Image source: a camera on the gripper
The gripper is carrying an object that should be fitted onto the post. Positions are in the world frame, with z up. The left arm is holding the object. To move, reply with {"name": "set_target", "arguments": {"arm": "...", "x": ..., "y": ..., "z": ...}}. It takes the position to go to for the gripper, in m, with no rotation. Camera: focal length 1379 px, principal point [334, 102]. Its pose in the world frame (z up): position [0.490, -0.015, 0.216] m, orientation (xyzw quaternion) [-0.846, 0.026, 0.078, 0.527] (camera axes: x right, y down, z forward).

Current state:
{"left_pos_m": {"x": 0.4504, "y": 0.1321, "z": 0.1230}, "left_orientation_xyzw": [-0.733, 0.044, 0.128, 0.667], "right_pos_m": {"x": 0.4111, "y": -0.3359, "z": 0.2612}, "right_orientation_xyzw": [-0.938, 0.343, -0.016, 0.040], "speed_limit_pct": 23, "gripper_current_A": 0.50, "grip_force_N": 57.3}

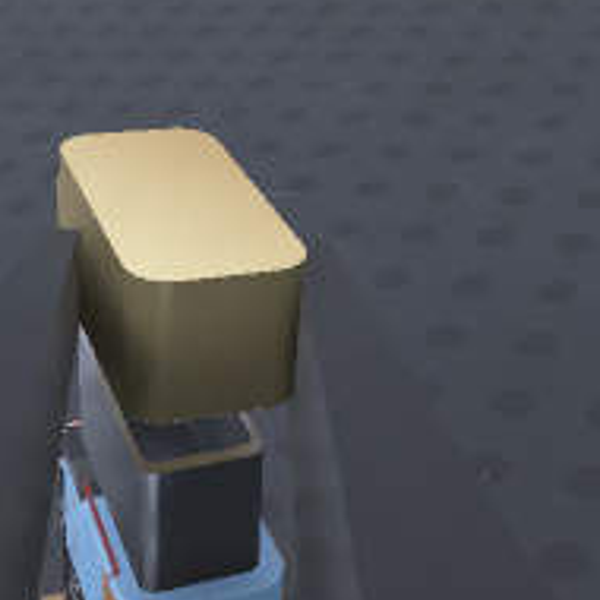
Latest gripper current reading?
0.50 A
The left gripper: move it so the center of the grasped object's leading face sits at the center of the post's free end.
{"name": "set_target", "arguments": {"arm": "left", "x": 0.4475, "y": 0.1338, "z": 0.1131}}
